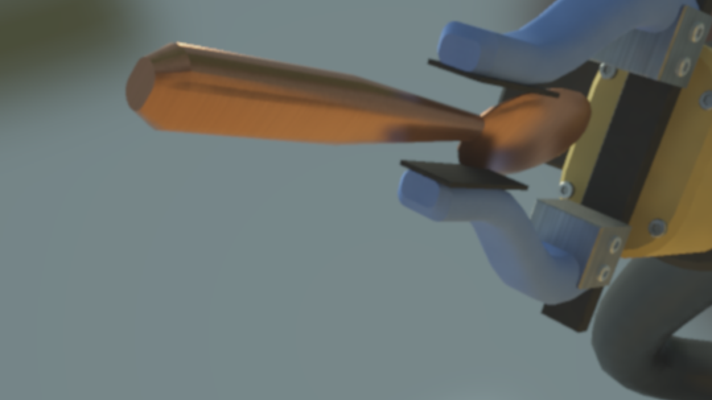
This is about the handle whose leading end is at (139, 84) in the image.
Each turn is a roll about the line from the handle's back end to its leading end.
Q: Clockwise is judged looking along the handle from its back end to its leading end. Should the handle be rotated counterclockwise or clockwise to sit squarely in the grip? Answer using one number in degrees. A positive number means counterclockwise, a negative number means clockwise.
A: -32

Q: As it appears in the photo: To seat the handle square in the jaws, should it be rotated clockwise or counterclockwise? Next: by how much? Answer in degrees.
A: Counterclockwise, 32°

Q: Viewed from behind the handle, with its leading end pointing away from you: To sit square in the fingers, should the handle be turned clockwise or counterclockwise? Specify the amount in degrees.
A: Clockwise, 32°
